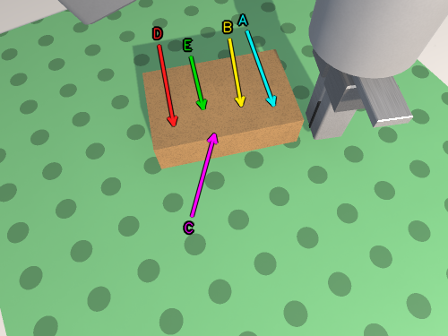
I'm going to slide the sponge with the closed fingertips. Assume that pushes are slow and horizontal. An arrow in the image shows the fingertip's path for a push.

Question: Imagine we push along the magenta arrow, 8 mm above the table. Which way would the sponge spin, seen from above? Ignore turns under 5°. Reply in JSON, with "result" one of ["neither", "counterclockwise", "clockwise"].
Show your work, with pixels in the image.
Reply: The push goes from (192, 215) to (214, 134).
In the image, it goes mostly up.
The center of mass is at (220, 107).
The push's line passes through the center of mass.
Pushing up, through the center of mass, slides it with almost no turn.
Answer: {"result": "neither"}
